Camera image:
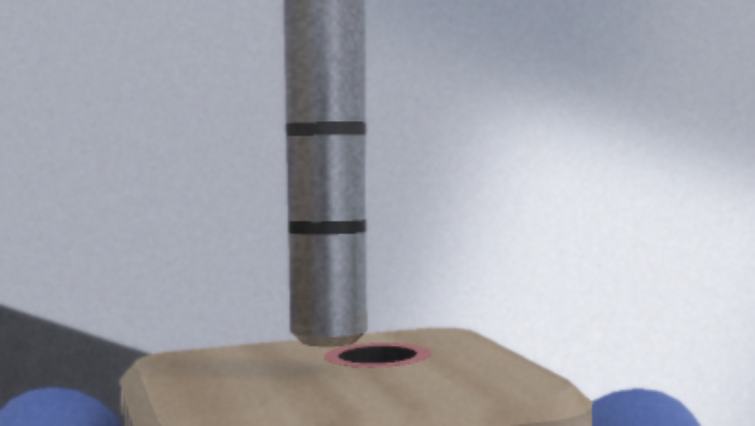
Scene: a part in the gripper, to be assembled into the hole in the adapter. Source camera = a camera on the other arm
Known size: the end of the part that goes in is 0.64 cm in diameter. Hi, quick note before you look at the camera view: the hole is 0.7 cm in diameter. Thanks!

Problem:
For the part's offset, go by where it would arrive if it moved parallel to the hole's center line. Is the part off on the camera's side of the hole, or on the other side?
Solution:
the camera's side
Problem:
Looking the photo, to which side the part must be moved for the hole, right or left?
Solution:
Right
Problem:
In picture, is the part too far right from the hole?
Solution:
No
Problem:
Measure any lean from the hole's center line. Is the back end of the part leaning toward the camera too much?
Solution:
No
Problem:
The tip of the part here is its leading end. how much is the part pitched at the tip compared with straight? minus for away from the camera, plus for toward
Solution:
+3.2°
